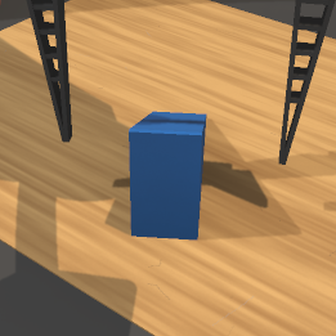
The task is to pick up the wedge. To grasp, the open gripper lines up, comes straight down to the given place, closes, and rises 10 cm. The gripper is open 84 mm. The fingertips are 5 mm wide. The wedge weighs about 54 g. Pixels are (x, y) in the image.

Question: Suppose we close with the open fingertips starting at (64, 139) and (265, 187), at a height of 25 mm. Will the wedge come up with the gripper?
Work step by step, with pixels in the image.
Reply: Way in: clear.
The fingers overlap it by 20 mm from their tips.
Width at the pads: 28 mm
Once gripped, the pads press on it about 15° from head-on.
Weight: about 54 g
Center of mass: (170, 157), 16 mm horizontally from the middle of where it's gripped
The pads can hold that.
Answer: Yes
